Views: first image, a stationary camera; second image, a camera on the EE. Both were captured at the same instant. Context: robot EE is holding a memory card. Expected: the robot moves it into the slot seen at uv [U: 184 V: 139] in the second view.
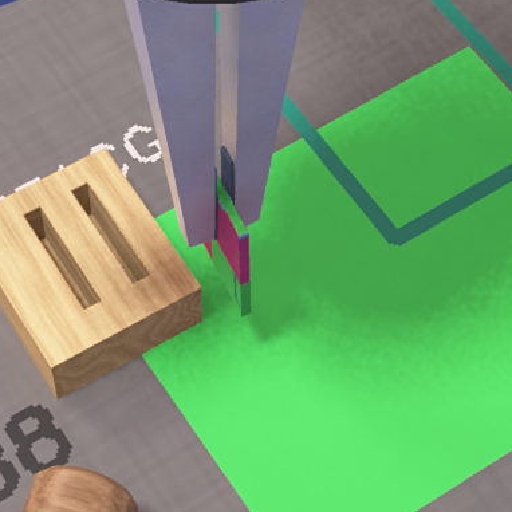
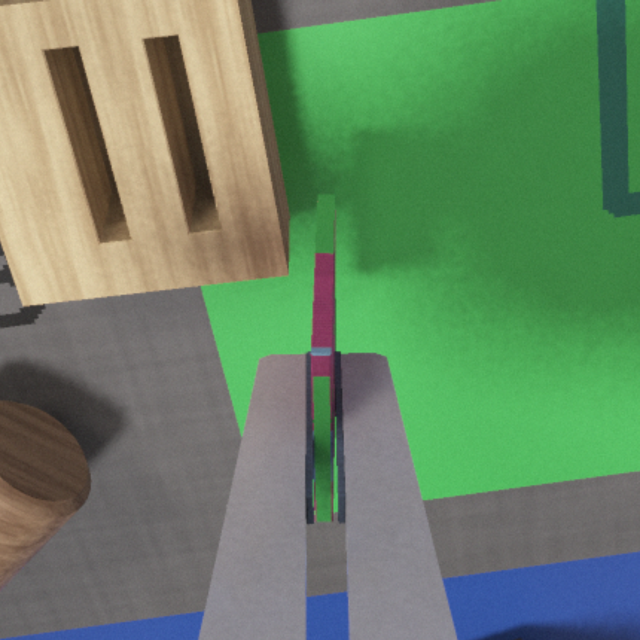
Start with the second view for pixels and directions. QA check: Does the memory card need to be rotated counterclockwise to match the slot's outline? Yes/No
Yes

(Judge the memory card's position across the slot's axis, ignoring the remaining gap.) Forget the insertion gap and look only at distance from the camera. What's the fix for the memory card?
Move it toward the camera.

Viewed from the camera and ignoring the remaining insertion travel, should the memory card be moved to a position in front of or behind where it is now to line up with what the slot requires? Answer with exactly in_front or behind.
in_front

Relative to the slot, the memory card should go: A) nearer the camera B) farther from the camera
A

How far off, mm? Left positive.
-18.3 mm

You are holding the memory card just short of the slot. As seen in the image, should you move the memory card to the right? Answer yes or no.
No

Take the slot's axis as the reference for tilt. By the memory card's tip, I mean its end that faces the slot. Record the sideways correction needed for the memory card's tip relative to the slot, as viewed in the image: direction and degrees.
Left, 2°

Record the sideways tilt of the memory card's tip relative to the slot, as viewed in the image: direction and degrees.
Right, 2°

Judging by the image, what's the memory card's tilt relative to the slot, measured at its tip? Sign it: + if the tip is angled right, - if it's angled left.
2°
